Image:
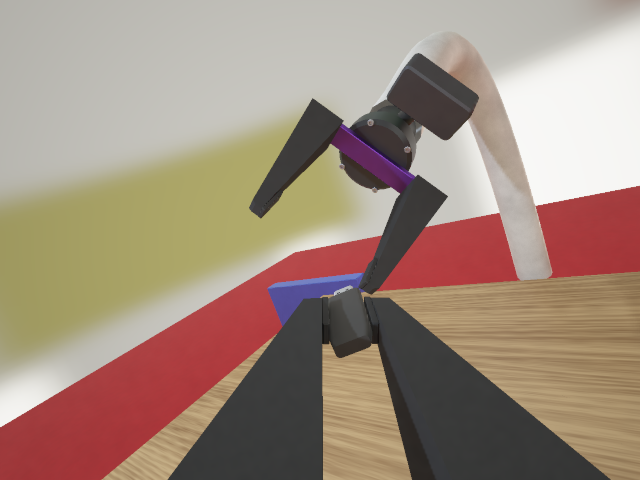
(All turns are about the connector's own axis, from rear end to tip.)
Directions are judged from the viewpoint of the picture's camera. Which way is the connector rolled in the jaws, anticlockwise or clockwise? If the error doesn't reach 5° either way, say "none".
Anticlockwise

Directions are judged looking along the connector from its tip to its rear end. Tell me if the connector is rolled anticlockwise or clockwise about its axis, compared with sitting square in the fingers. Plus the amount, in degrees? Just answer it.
23° clockwise

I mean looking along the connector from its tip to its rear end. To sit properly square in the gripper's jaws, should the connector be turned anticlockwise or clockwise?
Anticlockwise

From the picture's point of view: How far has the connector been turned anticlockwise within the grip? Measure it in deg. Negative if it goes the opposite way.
23
